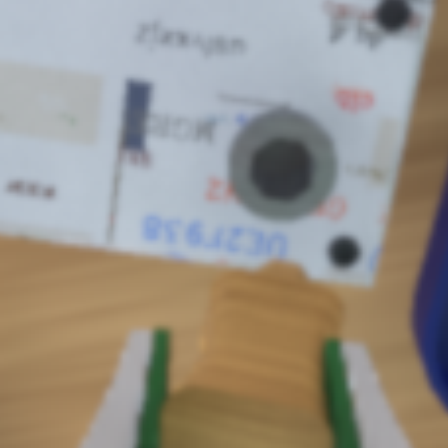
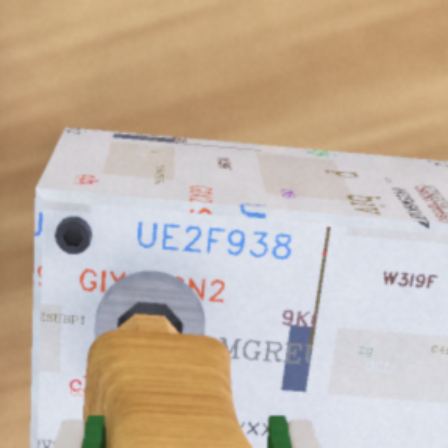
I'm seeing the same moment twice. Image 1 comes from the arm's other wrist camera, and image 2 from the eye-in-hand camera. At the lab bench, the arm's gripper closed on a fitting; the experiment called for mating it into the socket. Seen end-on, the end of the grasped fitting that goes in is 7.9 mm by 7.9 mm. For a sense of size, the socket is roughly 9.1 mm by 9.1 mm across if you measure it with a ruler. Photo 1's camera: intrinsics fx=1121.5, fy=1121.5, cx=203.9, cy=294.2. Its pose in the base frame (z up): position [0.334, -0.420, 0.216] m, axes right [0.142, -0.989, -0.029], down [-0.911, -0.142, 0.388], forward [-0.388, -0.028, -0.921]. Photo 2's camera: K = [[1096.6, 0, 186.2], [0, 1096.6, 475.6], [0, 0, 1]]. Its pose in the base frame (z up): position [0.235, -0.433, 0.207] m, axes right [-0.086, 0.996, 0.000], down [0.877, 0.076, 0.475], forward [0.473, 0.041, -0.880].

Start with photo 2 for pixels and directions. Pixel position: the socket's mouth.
(149, 333)
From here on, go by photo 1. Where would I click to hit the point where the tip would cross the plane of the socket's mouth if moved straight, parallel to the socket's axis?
(275, 223)
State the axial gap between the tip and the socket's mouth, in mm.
24.6 mm
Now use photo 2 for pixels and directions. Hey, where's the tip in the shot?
(145, 346)
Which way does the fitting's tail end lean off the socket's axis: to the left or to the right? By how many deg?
Right, 7°
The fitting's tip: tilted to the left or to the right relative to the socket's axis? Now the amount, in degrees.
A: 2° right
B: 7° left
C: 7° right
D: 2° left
B
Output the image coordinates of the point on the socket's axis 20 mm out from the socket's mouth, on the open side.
(144, 392)
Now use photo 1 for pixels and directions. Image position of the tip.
(281, 289)
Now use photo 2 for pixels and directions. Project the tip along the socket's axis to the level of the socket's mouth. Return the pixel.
(151, 278)
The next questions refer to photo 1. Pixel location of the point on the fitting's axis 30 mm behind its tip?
(254, 399)
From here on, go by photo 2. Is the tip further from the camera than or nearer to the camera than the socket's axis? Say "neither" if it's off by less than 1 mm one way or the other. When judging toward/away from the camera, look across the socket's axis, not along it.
Nearer
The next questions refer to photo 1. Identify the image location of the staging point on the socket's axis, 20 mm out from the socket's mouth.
(288, 216)
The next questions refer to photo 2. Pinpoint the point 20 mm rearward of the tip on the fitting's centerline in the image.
(163, 421)
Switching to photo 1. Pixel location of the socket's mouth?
(282, 170)
